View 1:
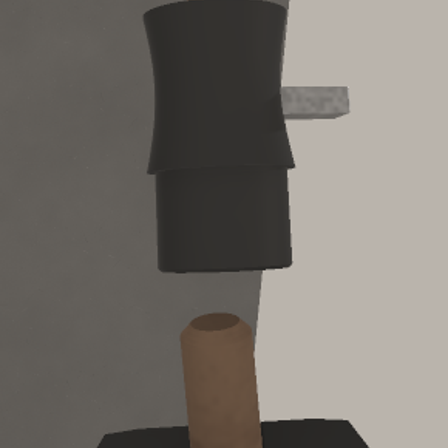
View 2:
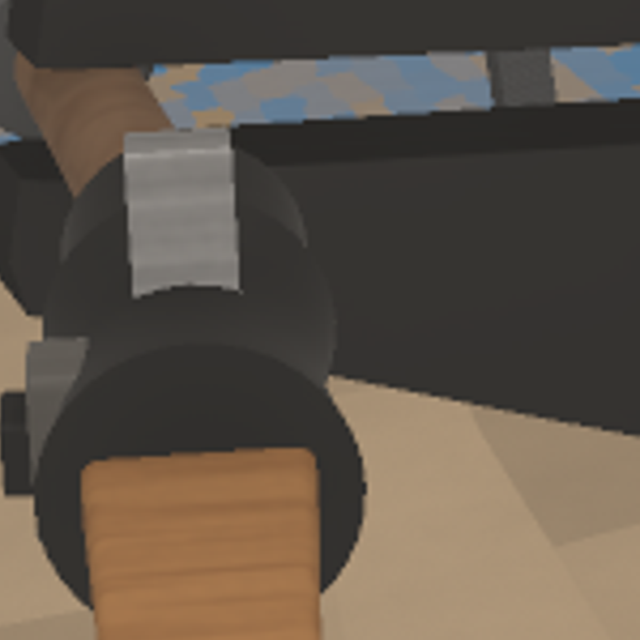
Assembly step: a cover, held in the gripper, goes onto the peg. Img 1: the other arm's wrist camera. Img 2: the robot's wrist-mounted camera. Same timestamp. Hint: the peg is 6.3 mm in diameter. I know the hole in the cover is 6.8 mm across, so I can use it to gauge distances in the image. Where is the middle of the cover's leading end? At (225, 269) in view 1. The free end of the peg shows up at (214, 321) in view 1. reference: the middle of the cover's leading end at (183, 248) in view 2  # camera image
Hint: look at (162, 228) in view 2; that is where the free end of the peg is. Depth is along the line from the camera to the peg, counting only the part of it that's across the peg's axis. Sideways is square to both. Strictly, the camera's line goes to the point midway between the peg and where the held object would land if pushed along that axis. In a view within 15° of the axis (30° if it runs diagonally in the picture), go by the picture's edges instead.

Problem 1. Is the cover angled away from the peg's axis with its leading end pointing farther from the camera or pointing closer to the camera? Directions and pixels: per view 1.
Closer

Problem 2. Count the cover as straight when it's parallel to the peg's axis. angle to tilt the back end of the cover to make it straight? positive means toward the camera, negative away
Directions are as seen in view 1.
+15°
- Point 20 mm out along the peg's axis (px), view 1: (194, 95)
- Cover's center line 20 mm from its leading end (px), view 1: (215, 44)
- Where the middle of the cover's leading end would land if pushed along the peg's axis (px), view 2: (158, 204)

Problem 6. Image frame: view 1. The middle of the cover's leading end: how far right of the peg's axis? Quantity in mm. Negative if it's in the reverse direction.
1.3

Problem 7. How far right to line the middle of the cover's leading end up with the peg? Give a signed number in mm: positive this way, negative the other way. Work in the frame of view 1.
-1.3
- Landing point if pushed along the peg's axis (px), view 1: (229, 318)
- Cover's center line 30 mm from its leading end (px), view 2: (206, 599)
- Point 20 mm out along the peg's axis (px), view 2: (289, 454)
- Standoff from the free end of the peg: 4.4 mm
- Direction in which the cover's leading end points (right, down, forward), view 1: [0.04, 0.98, -0.19]

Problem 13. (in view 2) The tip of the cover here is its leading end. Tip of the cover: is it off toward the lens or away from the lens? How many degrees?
Away from the lens, 11°

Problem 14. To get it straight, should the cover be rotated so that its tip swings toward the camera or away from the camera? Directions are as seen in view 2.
Toward the camera
